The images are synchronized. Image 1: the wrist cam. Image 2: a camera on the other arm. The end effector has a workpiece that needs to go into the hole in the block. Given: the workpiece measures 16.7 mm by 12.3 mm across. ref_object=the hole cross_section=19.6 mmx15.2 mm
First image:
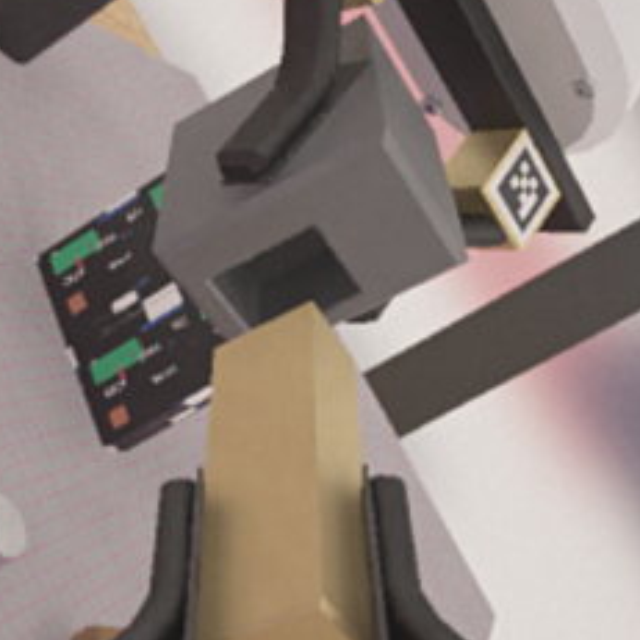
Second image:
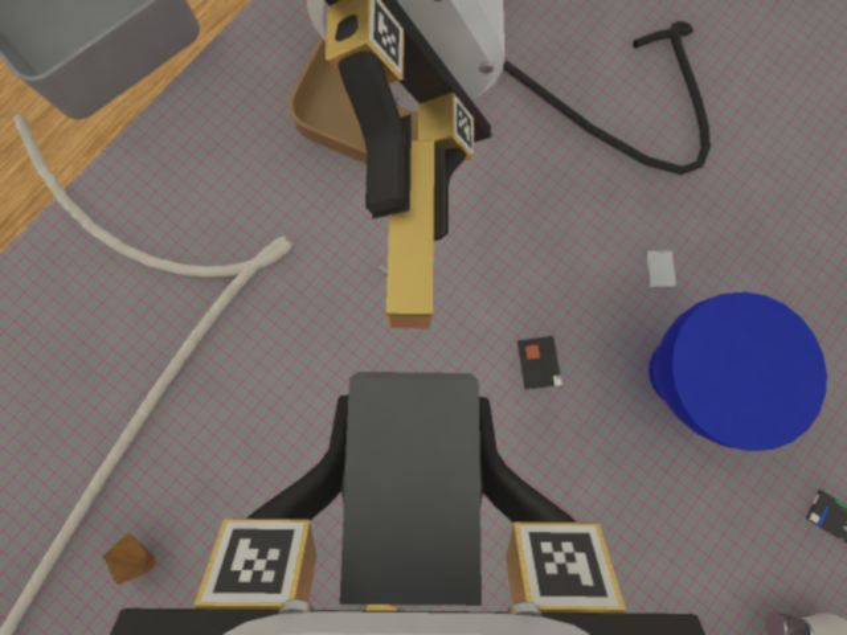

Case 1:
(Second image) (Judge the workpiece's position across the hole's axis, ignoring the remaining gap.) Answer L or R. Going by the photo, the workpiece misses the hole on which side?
R
